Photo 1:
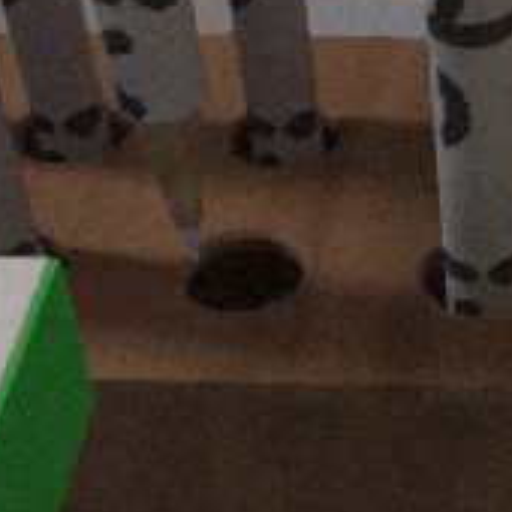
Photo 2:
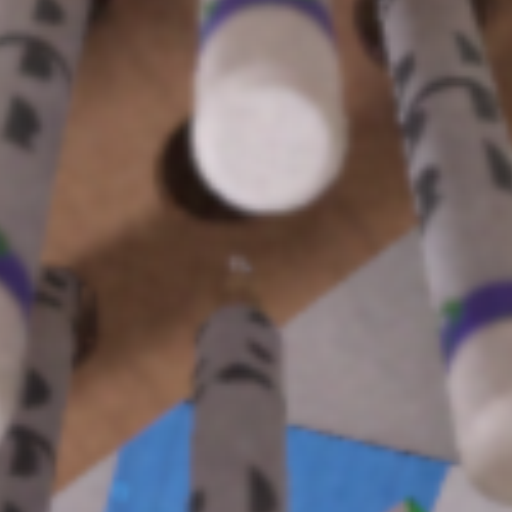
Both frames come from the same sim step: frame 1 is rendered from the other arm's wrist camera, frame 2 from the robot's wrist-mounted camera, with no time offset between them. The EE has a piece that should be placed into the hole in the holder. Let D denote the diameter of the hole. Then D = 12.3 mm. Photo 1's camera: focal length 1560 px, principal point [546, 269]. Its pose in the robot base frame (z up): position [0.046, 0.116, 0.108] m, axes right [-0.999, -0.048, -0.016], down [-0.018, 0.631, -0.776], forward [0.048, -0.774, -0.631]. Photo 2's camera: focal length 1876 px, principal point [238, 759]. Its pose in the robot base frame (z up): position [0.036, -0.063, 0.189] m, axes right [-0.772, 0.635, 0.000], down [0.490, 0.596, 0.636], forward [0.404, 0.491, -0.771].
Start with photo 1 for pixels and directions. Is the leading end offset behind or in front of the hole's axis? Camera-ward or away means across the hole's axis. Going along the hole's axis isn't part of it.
in front
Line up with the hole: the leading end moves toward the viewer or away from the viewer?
away
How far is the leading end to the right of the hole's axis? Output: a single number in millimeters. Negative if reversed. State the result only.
-4
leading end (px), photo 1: [195, 260]
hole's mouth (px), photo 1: [243, 268]
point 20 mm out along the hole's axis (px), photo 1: [214, 105]
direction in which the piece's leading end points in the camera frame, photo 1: [0.02, 0.78, 0.63]
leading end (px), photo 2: [238, 258]
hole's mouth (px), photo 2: [221, 173]
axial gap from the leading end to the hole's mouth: 6 mm
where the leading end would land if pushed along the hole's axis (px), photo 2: [238, 233]
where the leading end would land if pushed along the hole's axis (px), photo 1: [205, 306]
